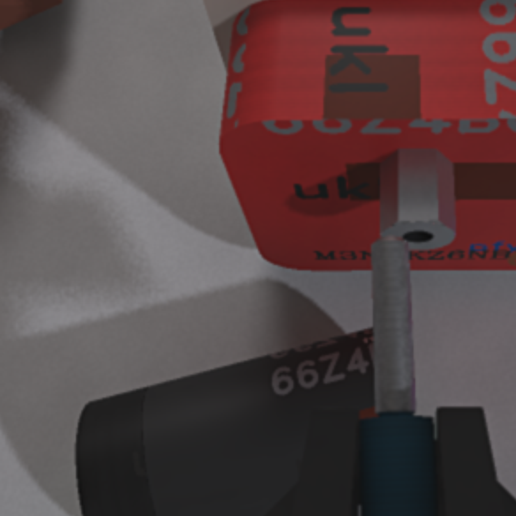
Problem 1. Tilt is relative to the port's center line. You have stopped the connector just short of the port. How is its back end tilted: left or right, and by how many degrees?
Right, 2°

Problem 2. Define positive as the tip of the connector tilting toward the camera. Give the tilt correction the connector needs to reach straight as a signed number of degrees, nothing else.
-6

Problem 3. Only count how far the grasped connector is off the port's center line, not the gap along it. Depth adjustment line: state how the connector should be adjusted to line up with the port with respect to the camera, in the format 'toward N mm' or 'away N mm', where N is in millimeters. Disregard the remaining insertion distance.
away 23 mm

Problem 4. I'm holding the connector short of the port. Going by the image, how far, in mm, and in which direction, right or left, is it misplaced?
3 mm, left
